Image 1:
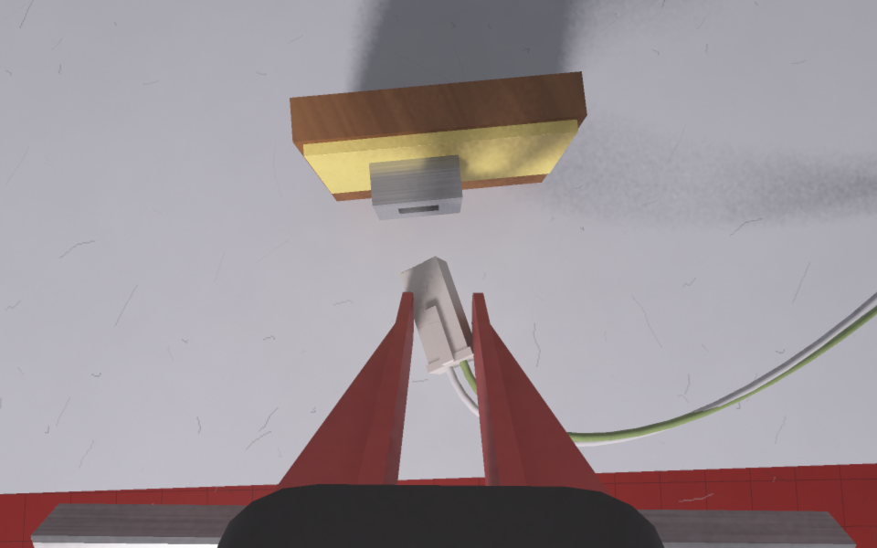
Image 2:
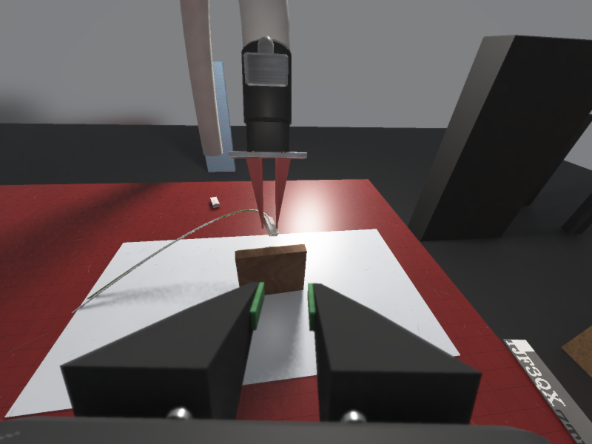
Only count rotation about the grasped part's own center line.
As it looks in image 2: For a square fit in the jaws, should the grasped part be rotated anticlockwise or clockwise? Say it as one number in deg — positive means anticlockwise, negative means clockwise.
+26
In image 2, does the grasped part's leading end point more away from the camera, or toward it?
Toward
